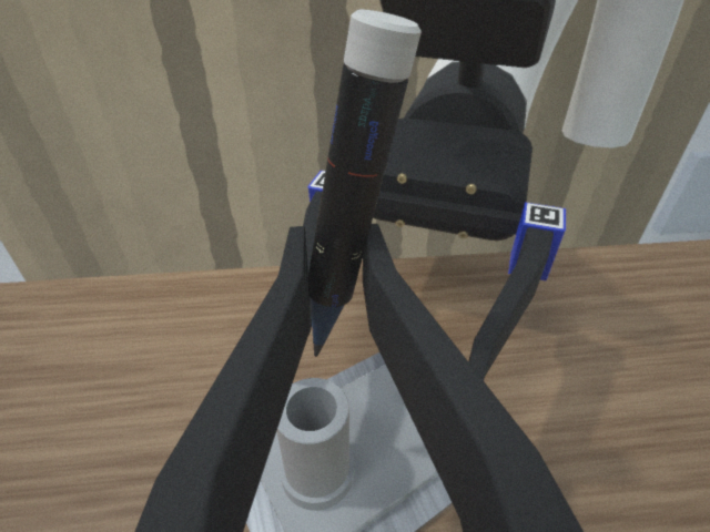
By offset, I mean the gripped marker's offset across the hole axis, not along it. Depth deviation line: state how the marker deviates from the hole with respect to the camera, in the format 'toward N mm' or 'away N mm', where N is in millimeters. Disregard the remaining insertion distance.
away 10 mm

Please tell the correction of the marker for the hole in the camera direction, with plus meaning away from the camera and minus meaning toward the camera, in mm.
-10 mm

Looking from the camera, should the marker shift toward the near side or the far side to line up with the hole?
Near side

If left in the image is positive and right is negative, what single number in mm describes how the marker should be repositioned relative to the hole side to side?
+3 mm

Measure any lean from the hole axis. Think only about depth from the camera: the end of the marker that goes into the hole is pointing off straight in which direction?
Away from the camera

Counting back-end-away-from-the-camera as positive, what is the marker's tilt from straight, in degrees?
-2 degrees

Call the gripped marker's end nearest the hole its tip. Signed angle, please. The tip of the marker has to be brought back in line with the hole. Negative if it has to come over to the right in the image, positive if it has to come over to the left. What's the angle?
-11°

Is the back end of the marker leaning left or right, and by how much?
Right, 11°

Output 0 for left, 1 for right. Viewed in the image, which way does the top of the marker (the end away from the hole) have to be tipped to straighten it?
0
